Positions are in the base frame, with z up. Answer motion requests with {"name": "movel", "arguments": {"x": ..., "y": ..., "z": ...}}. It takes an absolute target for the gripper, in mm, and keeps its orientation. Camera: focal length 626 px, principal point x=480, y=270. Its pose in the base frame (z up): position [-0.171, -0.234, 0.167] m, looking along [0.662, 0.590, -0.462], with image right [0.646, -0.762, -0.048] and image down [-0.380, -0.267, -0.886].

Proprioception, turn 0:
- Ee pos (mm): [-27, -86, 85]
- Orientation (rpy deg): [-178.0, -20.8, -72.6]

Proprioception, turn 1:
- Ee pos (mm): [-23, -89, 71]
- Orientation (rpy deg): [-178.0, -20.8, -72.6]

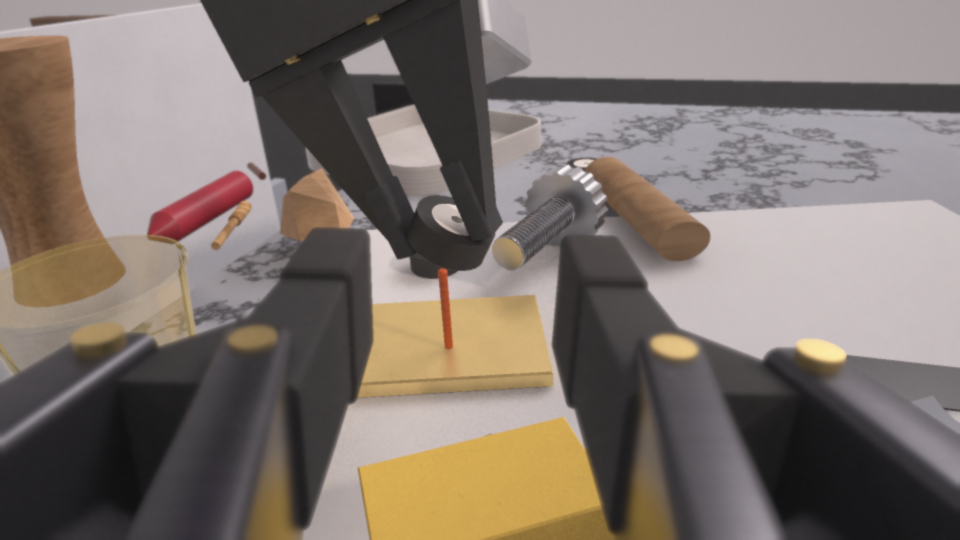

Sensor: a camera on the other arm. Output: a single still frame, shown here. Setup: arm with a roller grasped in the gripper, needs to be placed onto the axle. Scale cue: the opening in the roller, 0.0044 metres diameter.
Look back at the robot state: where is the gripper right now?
[-23, -89, 71]

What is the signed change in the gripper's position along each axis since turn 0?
[4, -3, -14]
